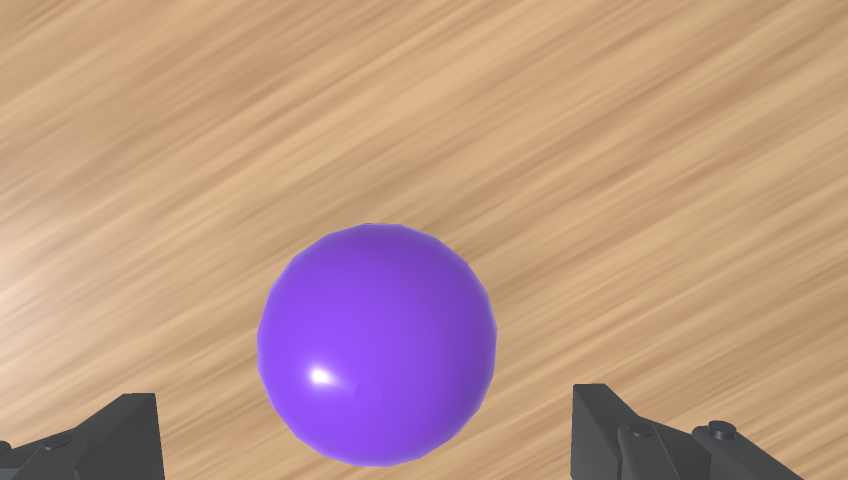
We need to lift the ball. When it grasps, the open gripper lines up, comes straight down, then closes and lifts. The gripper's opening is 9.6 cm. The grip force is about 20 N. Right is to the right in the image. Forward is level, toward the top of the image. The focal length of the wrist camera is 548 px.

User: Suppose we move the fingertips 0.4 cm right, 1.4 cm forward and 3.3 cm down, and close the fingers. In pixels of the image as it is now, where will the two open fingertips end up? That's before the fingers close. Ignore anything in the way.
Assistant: (222, 334) and (556, 327)

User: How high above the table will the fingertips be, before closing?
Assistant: 2.8 cm

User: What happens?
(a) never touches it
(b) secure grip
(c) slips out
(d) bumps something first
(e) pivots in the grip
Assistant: b
